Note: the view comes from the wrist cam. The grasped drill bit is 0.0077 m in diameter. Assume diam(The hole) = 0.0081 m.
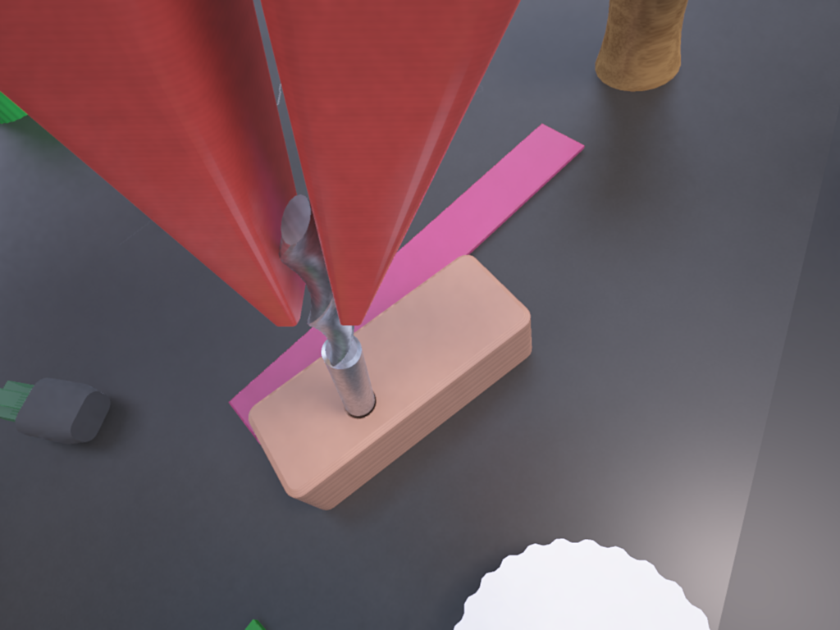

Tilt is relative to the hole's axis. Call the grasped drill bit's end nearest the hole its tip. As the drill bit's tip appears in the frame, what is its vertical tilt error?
Tip tilted up

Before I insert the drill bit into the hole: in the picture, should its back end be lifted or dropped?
Lifted

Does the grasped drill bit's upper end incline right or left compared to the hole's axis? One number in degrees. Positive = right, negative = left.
+11.6

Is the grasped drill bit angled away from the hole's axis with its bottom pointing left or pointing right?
Left
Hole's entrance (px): [360, 402]
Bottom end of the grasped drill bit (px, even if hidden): [359, 401]
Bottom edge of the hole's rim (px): [359, 418]
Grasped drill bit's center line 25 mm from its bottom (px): [346, 364]
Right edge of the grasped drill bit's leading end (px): [371, 401]
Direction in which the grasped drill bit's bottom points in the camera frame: [0.00, 0.45, 0.89]
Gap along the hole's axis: 0.8 mm
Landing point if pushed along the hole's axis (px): [360, 402]
